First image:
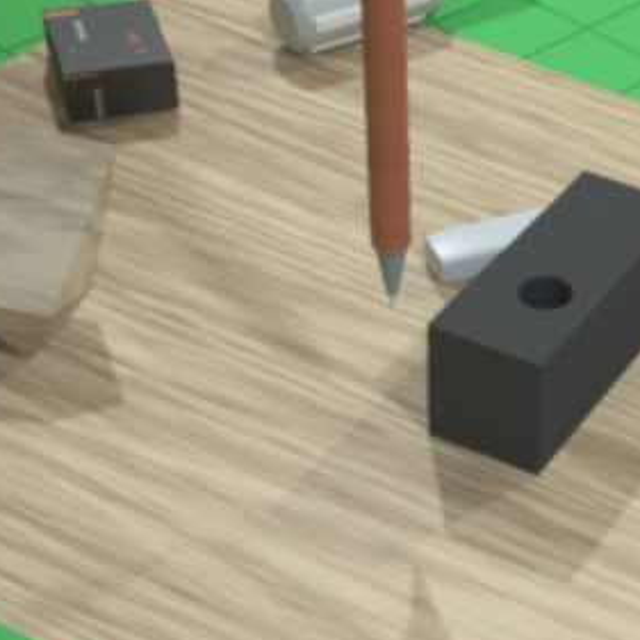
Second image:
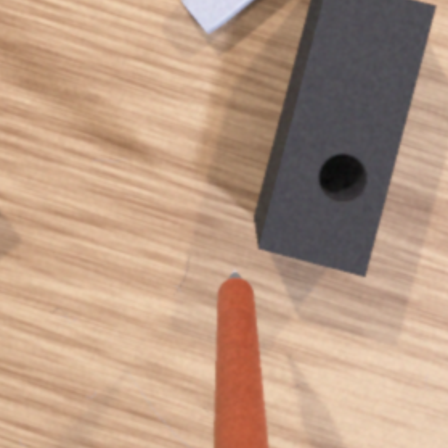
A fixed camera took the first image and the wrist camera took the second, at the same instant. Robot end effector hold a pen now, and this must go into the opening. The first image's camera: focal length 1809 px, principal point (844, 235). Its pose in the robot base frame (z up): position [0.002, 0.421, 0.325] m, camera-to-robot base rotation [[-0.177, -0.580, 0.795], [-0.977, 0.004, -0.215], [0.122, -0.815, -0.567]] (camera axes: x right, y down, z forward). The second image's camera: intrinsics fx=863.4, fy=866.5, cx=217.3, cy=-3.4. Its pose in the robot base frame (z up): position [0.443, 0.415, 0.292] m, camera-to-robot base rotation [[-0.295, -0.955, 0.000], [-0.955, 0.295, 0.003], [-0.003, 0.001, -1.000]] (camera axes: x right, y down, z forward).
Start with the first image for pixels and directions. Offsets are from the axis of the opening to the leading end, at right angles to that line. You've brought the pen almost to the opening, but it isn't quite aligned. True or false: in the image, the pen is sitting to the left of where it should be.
True

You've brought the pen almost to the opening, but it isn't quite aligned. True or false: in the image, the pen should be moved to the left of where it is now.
False

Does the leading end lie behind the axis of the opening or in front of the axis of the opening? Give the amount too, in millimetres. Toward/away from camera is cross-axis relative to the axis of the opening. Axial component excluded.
In front, 15.4 mm

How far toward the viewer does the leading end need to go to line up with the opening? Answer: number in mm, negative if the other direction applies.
-15.4

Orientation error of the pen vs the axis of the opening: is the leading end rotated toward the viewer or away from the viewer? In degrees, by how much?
0°
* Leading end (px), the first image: (393, 308)
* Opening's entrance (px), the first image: (545, 292)
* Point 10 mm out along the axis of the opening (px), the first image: (546, 261)
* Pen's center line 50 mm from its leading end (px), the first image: (387, 136)
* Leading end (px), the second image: (234, 271)
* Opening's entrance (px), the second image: (342, 178)
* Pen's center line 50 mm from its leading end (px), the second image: (237, 341)
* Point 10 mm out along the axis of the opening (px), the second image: (347, 185)
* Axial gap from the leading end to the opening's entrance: 6.7 mm
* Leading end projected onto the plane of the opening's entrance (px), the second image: (234, 264)
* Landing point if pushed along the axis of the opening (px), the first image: (393, 330)

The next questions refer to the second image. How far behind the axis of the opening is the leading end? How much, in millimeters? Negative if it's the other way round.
14.9

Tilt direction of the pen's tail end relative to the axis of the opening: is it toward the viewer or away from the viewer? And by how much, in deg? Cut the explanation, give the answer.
0°
